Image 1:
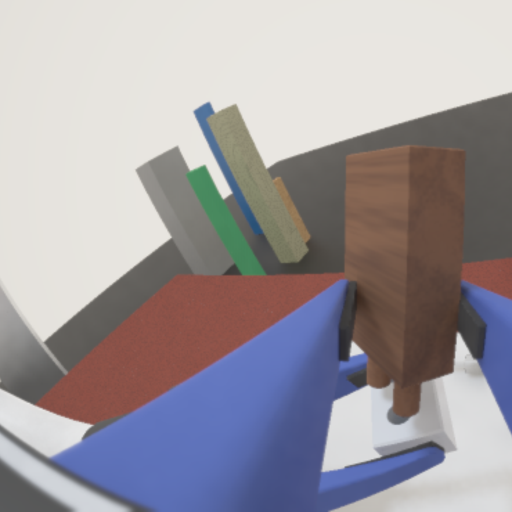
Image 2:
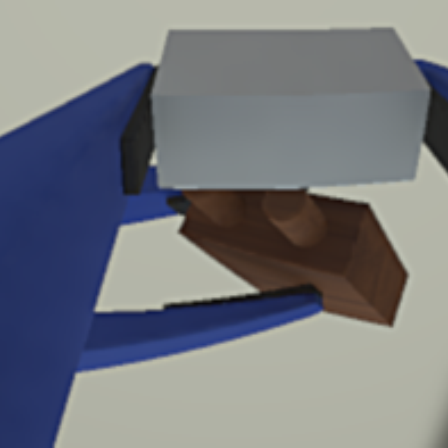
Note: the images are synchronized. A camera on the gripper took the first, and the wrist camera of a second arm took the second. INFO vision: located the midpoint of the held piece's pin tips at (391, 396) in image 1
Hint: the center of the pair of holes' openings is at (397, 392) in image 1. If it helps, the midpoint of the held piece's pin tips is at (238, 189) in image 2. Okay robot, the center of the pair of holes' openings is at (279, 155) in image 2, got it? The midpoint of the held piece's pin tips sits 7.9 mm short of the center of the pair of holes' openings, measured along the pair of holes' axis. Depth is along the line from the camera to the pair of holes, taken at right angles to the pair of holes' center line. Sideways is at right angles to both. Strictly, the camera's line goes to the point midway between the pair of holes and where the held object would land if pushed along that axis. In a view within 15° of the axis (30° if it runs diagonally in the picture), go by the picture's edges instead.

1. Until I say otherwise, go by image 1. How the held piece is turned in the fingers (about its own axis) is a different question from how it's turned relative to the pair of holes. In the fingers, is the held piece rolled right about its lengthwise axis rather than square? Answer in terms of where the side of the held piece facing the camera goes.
Yes
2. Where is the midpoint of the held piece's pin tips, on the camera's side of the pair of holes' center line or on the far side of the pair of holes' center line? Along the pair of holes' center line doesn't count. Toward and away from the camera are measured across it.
Camera's side
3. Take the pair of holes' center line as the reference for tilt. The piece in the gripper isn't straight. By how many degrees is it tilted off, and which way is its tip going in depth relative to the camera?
12°, tip toward the camera
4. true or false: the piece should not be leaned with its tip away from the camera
false
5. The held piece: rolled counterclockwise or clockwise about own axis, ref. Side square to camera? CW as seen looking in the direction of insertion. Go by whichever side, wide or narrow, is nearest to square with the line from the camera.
Counterclockwise
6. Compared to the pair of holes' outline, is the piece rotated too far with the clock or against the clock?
against
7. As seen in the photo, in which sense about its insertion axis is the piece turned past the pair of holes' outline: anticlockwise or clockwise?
anticlockwise
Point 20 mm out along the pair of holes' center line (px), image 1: (373, 358)
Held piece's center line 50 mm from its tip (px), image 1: (396, 235)
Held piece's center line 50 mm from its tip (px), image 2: (315, 267)
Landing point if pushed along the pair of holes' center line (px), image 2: (238, 154)
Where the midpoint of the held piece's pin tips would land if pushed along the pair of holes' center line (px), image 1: (400, 408)
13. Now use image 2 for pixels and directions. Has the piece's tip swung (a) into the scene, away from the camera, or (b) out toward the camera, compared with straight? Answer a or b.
b
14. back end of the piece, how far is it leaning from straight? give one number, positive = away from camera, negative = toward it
+25°
